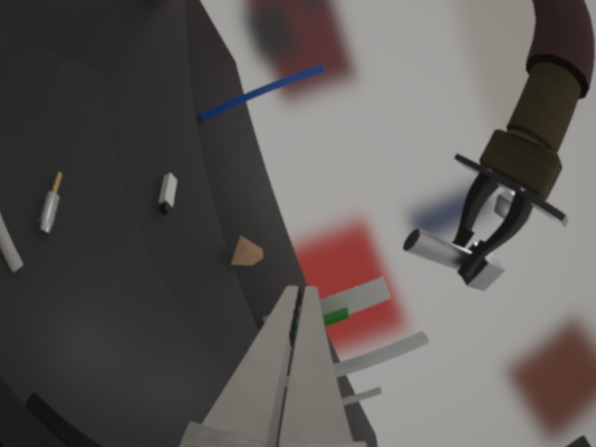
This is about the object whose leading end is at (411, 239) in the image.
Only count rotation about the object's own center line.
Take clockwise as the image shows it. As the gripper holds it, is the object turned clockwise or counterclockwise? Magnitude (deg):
9.3° clockwise
